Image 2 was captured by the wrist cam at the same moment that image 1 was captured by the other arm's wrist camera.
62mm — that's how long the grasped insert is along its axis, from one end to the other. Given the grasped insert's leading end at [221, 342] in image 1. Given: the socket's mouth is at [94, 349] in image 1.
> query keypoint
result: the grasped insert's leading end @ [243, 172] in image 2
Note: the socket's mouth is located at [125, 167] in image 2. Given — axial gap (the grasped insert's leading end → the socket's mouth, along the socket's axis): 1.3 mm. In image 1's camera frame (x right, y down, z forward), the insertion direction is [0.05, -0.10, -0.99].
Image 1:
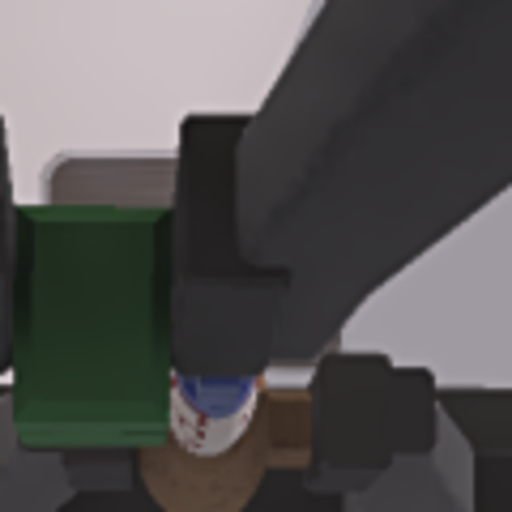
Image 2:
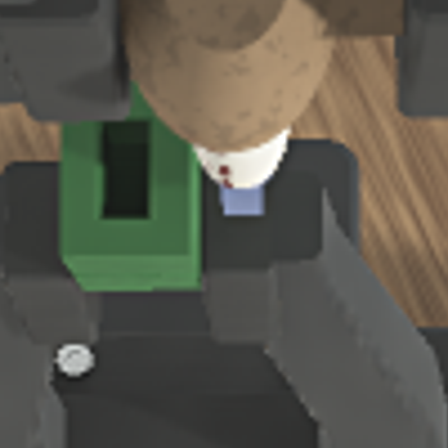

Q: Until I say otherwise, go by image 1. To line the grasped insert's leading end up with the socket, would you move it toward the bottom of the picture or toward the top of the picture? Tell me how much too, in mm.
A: 0.8 mm down
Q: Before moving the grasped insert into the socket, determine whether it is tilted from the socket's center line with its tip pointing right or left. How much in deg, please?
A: 1° left
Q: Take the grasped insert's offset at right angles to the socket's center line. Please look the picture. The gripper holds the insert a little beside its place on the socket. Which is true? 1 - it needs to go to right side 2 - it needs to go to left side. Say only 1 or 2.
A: 2
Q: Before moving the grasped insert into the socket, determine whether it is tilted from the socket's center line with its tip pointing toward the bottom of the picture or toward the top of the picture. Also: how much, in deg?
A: 2° up
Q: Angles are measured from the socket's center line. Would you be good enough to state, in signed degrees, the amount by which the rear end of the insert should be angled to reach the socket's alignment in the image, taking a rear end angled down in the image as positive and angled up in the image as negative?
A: -2°
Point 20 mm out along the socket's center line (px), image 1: [95, 375]
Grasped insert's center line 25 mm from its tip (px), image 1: [211, 385]
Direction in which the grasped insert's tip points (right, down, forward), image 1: [0.03, -0.14, -0.99]
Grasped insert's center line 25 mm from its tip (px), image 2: [237, 102]
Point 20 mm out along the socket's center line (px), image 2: [106, 122]
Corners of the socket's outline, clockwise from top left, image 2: [101, 120], [149, 119], [149, 215], [101, 216]
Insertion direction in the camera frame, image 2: [-0.03, 0.20, 0.98]
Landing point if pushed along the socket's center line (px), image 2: [243, 175]
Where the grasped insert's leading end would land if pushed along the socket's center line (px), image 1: [222, 340]
